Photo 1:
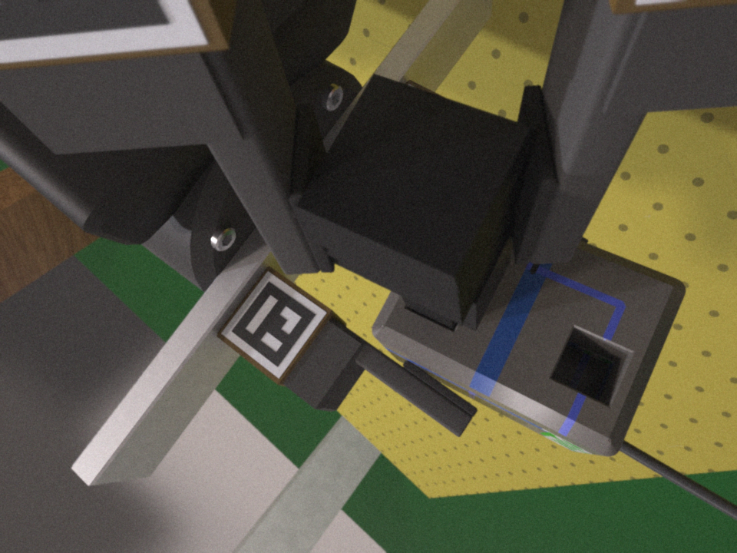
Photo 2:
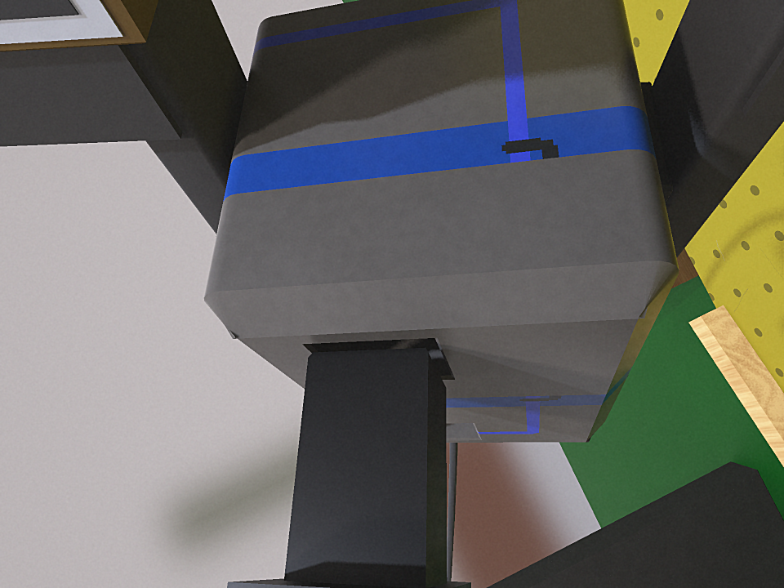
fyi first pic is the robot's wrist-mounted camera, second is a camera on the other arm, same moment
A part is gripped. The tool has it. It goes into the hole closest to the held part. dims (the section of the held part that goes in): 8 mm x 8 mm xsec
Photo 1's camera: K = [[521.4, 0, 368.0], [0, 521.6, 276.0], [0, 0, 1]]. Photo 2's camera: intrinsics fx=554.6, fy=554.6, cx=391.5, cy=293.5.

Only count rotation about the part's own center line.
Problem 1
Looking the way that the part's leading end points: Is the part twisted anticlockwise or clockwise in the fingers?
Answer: Clockwise

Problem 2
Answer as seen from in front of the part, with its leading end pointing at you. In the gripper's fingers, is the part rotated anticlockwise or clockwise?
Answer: Anticlockwise

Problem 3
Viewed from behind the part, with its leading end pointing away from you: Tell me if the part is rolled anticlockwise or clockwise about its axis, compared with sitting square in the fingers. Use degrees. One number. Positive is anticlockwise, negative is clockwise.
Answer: -29

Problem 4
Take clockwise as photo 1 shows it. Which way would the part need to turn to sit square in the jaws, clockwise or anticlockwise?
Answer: Anticlockwise
